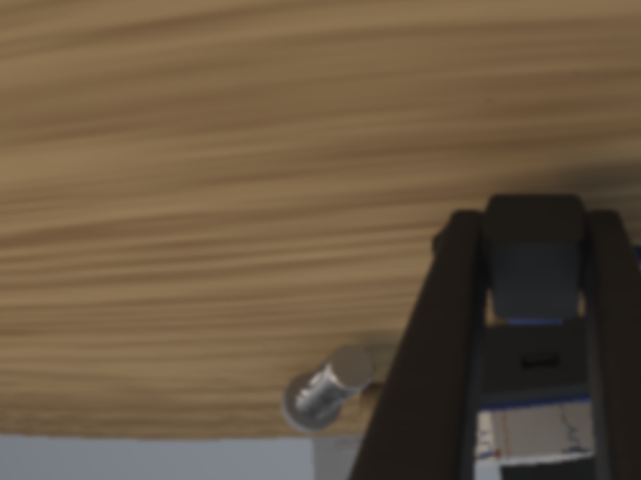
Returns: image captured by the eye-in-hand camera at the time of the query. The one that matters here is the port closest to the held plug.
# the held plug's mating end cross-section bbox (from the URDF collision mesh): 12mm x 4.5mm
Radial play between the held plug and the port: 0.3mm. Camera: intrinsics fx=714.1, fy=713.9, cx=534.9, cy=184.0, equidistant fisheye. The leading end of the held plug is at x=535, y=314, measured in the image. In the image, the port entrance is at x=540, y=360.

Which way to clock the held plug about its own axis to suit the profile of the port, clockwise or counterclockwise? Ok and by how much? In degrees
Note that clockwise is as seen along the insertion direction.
7.0 degrees counterclockwise
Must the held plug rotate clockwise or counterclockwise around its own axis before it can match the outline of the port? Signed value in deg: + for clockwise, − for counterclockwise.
-7.0
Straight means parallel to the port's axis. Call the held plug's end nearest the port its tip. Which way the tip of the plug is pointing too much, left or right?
It points too much to the right.
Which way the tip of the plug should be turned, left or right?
It should be turned to the left.
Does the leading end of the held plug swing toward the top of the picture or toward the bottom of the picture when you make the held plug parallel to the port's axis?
up
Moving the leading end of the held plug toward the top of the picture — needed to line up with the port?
yes
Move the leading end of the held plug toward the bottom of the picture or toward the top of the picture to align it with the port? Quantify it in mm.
4.0 mm up
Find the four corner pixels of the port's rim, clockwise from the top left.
x=520, y=354, x=558, y=350, x=560, y=365, x=522, y=369
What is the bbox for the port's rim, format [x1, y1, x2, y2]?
[520, 350, 560, 369]
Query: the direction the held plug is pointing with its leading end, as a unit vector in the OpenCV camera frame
[0.00, 0.47, 0.88]
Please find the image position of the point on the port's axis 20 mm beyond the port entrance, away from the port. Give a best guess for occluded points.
x=544, y=347
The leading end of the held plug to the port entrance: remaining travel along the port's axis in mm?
Hard to tell from nearly end-on: probably 53 to 77 mm. A side view would settle it.
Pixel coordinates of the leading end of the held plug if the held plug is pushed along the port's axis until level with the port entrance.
x=522, y=372
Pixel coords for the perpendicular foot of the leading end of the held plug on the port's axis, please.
x=560, y=298
